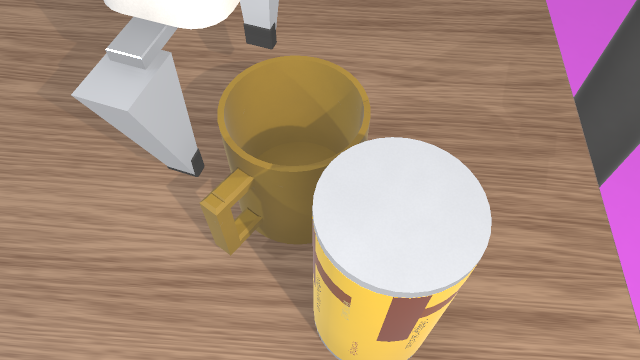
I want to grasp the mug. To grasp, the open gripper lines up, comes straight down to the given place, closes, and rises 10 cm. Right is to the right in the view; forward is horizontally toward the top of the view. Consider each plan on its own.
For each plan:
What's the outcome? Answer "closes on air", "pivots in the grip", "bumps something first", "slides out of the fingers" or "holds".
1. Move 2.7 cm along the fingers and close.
slides out of the fingers
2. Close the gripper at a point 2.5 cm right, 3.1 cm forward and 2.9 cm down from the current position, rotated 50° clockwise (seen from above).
slides out of the fingers
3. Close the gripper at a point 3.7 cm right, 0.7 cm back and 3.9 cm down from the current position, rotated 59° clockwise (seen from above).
holds
